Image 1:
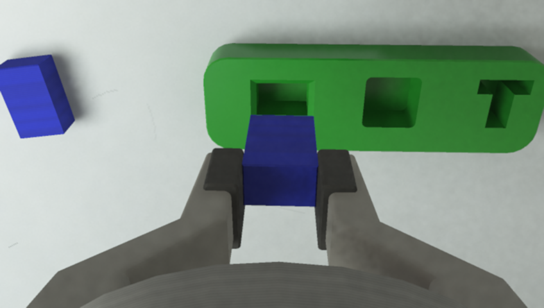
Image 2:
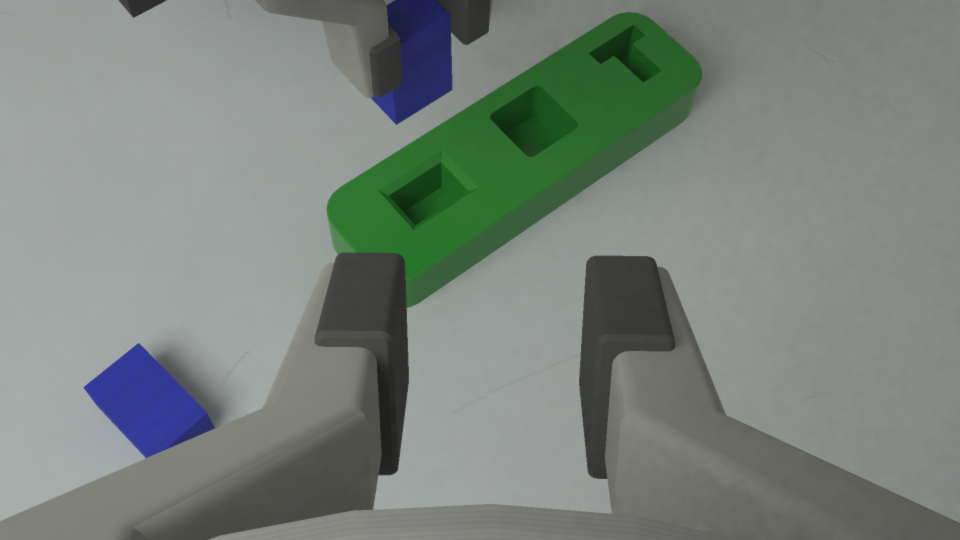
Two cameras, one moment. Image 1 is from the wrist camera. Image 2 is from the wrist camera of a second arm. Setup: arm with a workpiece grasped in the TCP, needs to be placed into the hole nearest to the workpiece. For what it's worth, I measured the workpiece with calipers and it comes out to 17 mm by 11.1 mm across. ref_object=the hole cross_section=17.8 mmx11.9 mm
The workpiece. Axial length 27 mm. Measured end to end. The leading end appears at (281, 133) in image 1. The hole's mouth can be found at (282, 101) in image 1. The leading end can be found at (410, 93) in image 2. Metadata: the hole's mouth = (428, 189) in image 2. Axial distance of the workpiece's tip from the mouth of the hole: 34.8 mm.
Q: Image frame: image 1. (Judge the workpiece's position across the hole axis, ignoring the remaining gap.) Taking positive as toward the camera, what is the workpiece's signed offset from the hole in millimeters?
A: +5.9 mm

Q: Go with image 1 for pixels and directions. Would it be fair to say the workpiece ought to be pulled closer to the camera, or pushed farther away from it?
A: pushed

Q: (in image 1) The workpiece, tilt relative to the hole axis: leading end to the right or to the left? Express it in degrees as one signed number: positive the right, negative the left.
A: 0

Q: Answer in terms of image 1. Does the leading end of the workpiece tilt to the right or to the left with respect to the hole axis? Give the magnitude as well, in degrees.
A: 0°

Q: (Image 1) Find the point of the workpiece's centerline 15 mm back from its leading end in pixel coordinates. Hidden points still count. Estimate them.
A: (280, 160)

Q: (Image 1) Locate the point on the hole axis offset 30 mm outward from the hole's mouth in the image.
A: (281, 144)

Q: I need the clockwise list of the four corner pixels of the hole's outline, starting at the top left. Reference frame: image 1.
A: (256, 85), (309, 85), (307, 118), (256, 117)

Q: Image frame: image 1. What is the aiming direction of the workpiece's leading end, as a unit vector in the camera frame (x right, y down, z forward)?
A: [0.03, -0.48, 0.88]

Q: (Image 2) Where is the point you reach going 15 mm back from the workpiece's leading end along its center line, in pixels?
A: (407, 53)

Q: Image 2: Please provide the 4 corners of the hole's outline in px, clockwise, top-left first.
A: (388, 191), (441, 157), (468, 186), (415, 221)

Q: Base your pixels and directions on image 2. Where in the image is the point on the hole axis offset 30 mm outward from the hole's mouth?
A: (426, 121)

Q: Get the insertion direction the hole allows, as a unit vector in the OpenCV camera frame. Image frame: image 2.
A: [-0.02, 0.49, 0.87]

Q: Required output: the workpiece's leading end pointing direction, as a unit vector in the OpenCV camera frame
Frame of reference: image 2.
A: [0.00, 0.50, 0.87]

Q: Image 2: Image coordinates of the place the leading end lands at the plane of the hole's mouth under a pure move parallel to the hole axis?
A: (415, 174)

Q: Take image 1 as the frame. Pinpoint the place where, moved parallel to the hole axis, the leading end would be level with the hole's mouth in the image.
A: (282, 85)

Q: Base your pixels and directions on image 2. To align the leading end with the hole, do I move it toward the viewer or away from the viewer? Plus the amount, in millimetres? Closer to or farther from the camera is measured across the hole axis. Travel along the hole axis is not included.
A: 4.9 mm toward

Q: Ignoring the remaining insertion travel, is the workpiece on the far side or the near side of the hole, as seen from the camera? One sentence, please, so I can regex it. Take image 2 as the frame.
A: It is on the far side.
